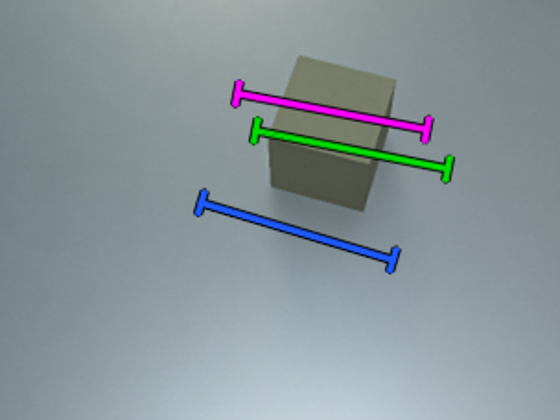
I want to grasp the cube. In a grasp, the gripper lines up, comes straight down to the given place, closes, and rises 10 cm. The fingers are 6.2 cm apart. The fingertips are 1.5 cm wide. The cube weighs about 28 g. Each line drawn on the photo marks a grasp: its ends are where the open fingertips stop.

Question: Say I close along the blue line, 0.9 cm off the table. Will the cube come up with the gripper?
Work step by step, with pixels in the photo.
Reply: Open fingertips: (201, 202) and (393, 260)
Way in: clear.
Between the pads: nothing. They close 0.9 cm to the side of it.
Answer: No.
